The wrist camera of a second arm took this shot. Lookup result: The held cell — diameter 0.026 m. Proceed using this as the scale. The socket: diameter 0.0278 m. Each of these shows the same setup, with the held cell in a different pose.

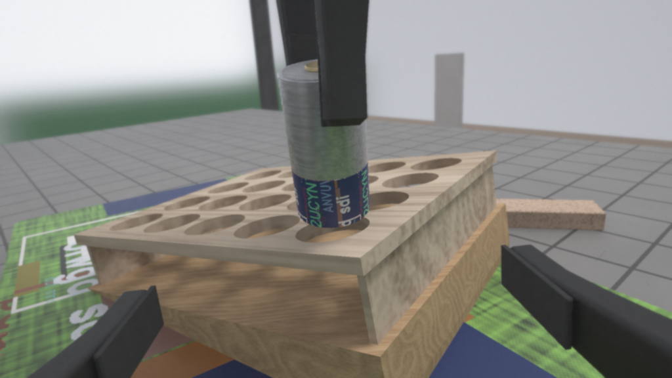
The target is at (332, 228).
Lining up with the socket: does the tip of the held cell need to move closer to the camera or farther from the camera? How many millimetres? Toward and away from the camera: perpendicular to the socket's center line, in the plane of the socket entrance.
farther, 2 mm
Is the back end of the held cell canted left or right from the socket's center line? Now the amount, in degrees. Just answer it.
right, 5 deg
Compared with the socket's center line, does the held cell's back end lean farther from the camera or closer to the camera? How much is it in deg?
closer, 18 deg
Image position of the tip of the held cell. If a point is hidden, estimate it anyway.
(333, 207)
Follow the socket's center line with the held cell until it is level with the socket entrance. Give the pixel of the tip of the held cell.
(338, 228)

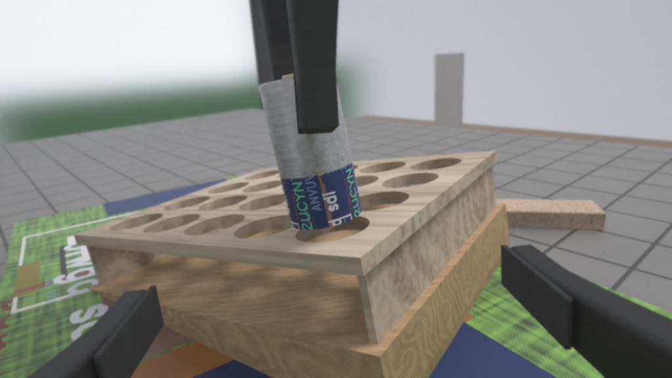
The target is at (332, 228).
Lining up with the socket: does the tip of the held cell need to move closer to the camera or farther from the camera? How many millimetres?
farther, 2 mm
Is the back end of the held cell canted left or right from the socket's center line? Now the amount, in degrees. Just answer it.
left, 1 deg
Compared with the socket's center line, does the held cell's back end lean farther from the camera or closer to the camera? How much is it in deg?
closer, 1 deg
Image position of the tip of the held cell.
(326, 217)
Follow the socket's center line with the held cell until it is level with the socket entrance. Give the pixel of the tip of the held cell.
(329, 230)

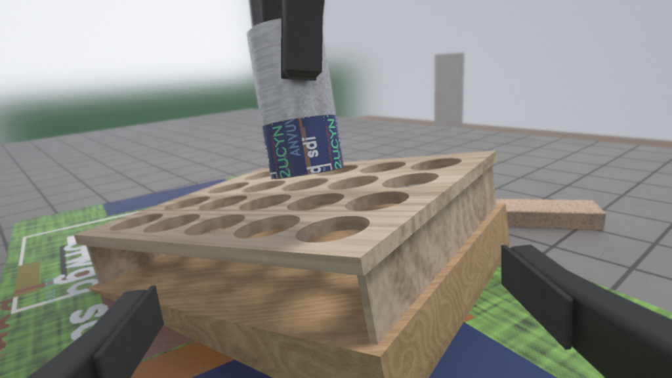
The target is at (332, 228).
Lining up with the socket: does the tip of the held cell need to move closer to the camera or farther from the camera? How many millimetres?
farther, 2 mm
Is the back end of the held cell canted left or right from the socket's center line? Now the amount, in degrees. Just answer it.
right, 2 deg
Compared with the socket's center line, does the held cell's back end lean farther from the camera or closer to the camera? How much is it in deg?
farther, 8 deg
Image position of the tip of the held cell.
(307, 173)
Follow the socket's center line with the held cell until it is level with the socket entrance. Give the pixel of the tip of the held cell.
(319, 232)

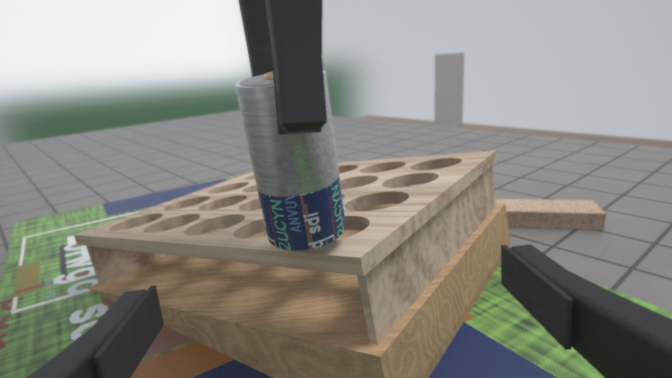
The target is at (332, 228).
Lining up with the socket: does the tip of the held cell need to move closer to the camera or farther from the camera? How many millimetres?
farther, 15 mm
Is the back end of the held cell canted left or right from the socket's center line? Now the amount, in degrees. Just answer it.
right, 2 deg
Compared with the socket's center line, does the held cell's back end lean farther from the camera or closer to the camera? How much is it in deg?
closer, 11 deg
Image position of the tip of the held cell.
(306, 230)
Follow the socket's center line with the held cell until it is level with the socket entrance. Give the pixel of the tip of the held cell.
(310, 246)

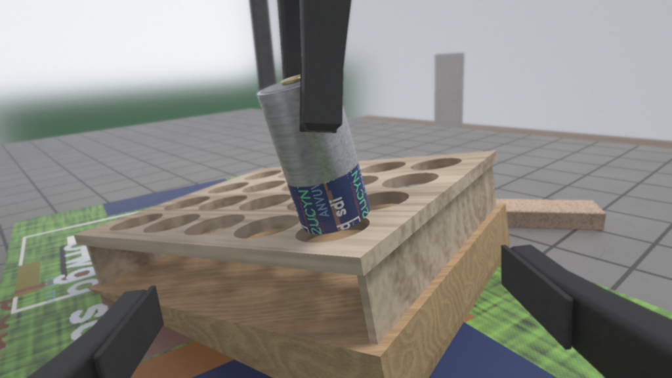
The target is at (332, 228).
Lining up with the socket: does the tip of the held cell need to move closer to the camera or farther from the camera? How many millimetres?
farther, 1 mm
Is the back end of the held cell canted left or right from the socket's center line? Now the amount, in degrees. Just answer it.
left, 5 deg
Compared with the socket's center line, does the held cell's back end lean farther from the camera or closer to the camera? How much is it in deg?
closer, 9 deg
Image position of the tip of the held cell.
(335, 216)
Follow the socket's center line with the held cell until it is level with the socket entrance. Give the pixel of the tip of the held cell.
(338, 227)

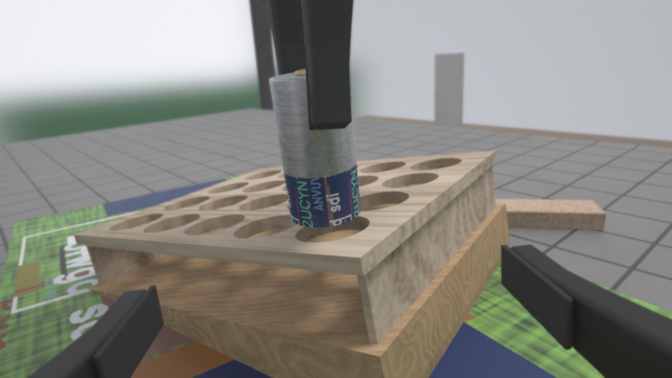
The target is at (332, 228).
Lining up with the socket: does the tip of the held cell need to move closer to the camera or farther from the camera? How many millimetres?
closer, 2 mm
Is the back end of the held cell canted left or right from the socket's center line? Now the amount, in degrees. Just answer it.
right, 4 deg
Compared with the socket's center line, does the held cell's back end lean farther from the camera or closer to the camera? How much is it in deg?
closer, 9 deg
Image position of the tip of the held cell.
(325, 212)
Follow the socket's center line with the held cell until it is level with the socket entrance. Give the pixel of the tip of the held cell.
(328, 227)

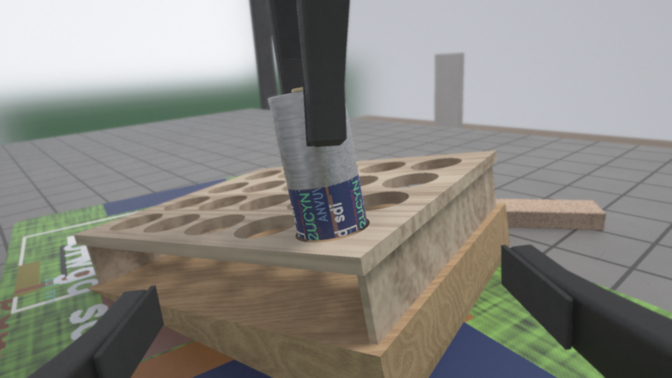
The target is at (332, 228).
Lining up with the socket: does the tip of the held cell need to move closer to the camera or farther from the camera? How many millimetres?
0 mm
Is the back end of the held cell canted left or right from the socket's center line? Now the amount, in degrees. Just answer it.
0 deg
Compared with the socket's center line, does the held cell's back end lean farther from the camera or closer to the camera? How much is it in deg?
0 deg
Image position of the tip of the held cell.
(332, 227)
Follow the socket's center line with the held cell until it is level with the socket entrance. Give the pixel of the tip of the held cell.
(332, 228)

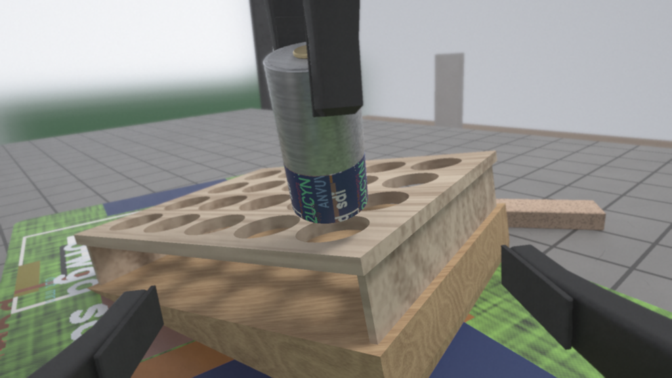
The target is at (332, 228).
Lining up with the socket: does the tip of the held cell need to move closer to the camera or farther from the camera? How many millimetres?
farther, 10 mm
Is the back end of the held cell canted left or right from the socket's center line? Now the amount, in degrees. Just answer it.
right, 3 deg
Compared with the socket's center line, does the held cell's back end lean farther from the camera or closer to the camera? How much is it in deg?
closer, 22 deg
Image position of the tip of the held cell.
(329, 200)
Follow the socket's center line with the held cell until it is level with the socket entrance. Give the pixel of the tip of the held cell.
(337, 235)
